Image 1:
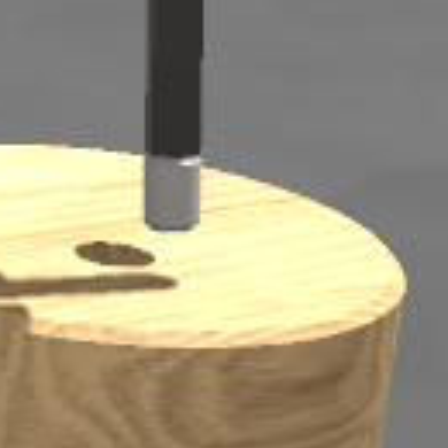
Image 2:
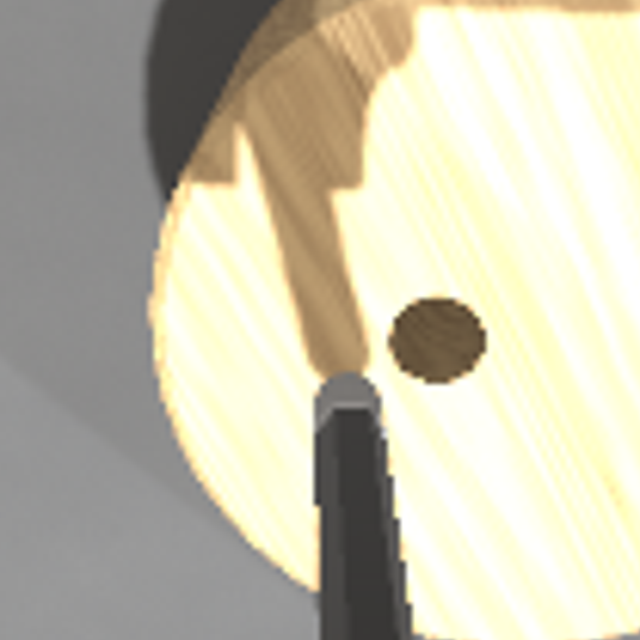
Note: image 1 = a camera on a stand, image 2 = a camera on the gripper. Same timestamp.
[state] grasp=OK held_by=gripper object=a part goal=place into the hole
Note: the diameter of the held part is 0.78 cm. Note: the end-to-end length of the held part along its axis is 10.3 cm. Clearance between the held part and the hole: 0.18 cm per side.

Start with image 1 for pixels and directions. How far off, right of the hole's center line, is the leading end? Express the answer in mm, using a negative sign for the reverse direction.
7.2

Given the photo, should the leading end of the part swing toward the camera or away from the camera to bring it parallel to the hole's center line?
away

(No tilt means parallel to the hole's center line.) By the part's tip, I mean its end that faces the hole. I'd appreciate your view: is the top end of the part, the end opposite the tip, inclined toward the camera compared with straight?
No

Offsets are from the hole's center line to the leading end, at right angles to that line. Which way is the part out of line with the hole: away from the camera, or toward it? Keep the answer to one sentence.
It is out of line toward the camera.

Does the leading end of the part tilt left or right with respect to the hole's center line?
right

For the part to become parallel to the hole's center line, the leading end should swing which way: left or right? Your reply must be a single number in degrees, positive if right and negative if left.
-6
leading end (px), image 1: (171, 227)
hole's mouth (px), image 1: (114, 254)
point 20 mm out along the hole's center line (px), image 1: (131, 113)
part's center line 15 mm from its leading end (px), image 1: (173, 117)
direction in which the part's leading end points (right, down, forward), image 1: [0.00, 0.95, 0.32]
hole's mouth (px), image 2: (437, 340)
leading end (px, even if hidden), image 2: (347, 401)
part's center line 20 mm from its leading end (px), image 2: (353, 477)
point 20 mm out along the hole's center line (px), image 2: (437, 422)
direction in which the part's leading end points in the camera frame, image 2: [-0.10, -0.32, 0.94]
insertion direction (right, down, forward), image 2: [-0.01, -0.40, 0.92]
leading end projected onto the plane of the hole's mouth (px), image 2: (350, 373)
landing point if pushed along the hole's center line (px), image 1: (164, 278)
